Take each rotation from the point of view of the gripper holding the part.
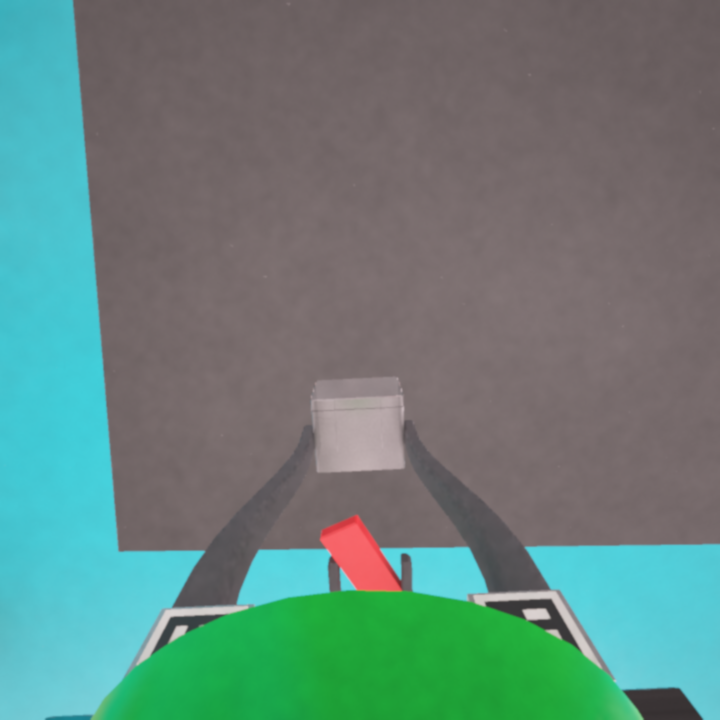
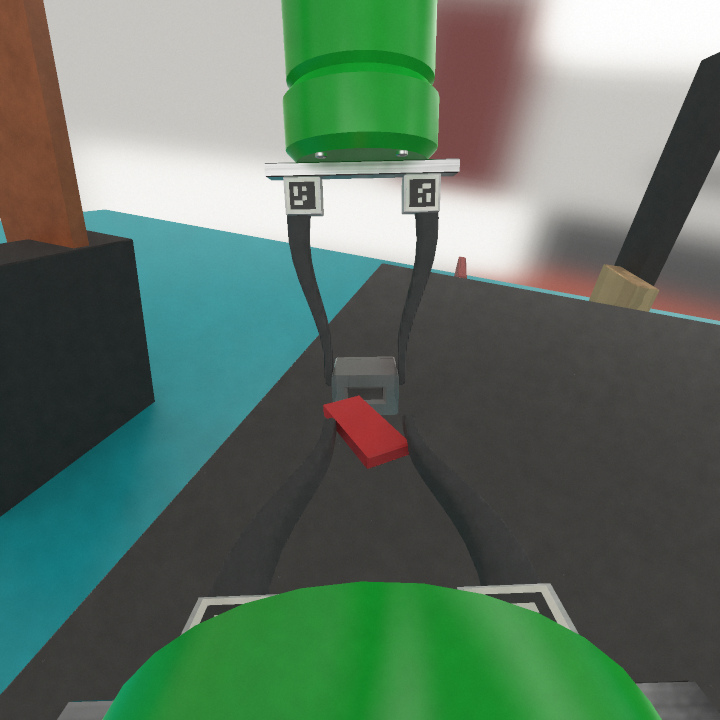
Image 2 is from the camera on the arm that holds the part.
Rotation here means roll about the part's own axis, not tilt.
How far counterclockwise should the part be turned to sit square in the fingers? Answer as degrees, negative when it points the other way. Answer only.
1
